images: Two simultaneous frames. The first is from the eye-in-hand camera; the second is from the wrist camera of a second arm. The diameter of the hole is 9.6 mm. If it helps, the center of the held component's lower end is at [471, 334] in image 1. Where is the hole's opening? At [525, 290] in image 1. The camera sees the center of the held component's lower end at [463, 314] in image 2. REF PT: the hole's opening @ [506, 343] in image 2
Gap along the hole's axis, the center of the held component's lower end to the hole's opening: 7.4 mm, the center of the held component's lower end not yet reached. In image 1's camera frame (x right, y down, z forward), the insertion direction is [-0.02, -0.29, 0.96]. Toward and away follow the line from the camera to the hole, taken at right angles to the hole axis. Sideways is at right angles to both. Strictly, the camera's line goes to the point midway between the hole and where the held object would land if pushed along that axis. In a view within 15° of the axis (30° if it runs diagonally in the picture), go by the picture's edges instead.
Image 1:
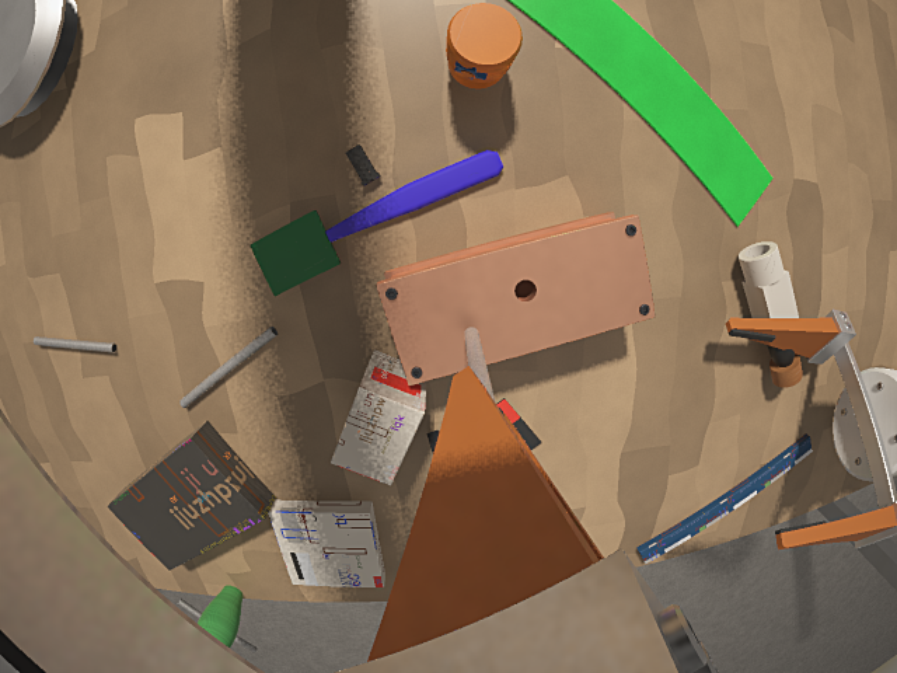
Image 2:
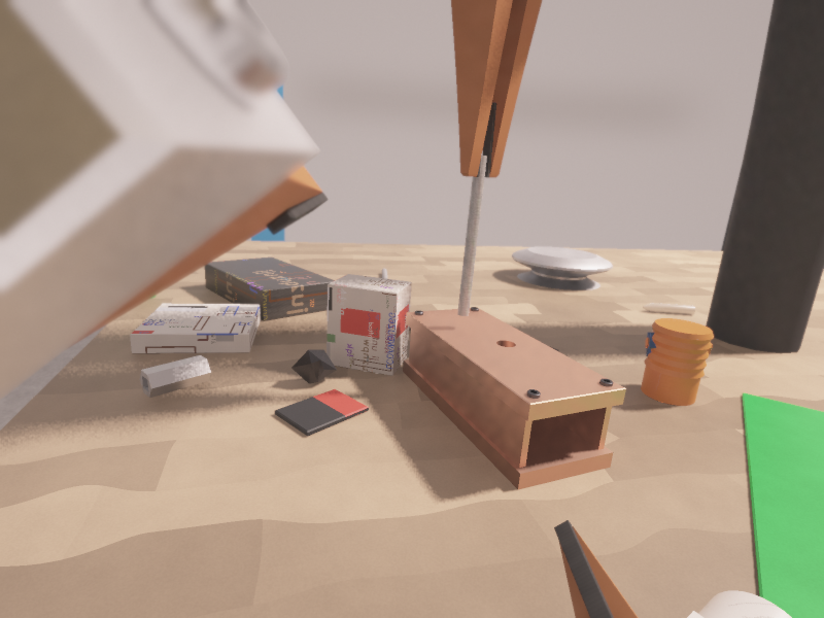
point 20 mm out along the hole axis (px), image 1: [535, 300]
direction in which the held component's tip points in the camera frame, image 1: [0.00, -0.27, 0.96]
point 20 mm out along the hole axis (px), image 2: [510, 305]
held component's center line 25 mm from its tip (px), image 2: [468, 268]
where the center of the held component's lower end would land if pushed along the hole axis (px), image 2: [461, 327]
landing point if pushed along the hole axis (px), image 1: [470, 329]

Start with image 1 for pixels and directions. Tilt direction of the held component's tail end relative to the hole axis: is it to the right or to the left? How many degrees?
0°

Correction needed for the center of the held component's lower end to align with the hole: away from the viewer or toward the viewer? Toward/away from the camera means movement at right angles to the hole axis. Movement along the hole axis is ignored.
toward

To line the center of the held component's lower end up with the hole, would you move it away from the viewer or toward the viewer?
toward

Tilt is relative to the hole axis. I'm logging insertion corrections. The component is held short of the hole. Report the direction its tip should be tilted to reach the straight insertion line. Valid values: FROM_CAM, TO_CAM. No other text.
TO_CAM

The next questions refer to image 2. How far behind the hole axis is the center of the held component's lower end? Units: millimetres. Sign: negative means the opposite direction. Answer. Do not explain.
17.2
